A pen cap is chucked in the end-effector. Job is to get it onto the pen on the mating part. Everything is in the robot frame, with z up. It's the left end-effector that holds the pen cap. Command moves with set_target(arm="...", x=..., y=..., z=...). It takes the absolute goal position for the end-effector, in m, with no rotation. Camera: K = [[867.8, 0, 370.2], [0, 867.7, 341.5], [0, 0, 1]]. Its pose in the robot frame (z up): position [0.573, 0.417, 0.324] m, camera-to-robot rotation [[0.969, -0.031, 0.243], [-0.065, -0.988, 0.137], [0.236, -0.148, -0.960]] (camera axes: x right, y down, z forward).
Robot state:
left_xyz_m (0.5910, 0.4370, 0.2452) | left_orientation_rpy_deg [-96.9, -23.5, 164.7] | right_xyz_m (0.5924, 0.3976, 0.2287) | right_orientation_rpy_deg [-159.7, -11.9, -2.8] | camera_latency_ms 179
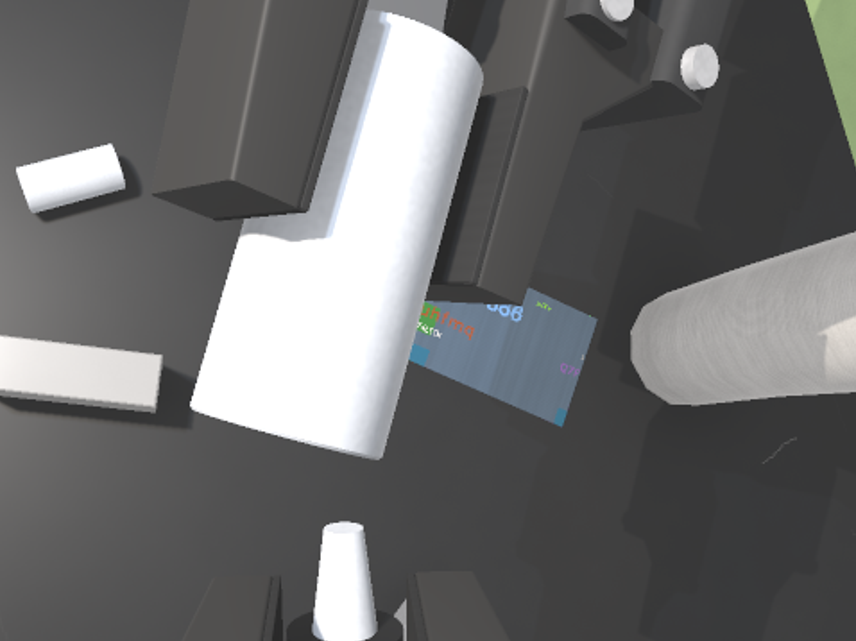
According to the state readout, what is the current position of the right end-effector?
(0.5924, 0.3976, 0.2287)

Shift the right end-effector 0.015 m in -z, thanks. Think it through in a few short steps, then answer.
Now at (0.5924, 0.3976, 0.2287)
Move by (0.0000, 0.0000, -0.0150)
x: 0.5924 + 0.0000 = 0.5924
y: 0.3976 + 0.0000 = 0.3976
z: 0.2287 - 0.0150 = 0.2137
So: set_target(arm="right", x=0.5924, y=0.3976, z=0.2137)

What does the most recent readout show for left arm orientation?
[-96.9, -23.5, 164.7]
